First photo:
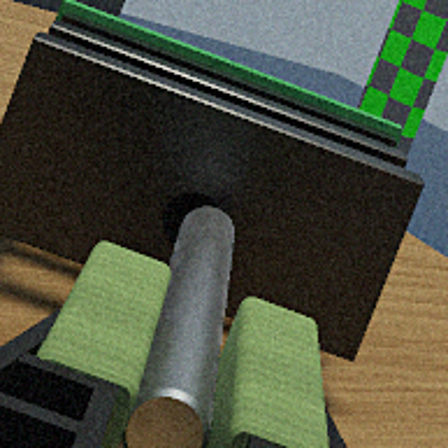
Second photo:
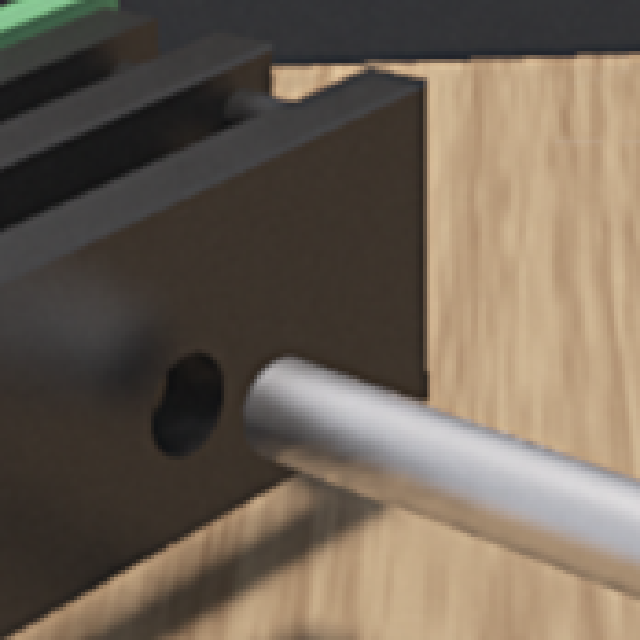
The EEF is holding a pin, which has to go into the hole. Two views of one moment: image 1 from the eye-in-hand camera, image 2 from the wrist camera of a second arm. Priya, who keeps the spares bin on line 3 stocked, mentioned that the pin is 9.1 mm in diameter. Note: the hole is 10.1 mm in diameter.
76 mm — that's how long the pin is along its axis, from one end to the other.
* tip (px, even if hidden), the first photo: (207, 232)
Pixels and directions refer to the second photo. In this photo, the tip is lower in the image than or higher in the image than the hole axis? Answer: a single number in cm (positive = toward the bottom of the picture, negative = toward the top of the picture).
-0.25
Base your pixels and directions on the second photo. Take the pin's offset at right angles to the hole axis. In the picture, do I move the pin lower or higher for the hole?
Move it lower in the picture.
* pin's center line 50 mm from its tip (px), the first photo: (184, 341)
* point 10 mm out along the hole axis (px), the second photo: (271, 434)
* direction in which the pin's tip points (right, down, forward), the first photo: [-0.03, -0.06, 1.00]
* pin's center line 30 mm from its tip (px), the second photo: (541, 503)
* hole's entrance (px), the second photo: (188, 405)
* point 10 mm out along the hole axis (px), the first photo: (189, 237)
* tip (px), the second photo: (274, 405)
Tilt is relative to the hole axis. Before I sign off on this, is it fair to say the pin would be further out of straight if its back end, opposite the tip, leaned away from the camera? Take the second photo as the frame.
No
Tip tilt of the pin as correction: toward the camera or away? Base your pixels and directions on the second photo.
As correction, the tip should be tilted 2° toward the camera.
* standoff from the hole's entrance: 0.82 cm
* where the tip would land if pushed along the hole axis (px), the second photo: (206, 383)
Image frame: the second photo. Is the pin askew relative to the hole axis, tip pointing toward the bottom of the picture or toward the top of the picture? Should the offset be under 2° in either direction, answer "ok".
ok
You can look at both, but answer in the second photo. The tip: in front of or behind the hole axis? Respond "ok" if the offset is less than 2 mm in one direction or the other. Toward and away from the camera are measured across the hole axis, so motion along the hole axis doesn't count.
ok
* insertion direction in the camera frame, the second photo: [-0.68, -0.32, 0.66]
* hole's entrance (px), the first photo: (191, 221)
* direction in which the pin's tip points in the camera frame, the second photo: [-0.65, -0.34, 0.68]
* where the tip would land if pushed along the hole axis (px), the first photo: (208, 219)
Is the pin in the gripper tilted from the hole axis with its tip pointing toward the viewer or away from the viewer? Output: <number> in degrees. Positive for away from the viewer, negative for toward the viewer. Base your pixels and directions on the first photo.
1
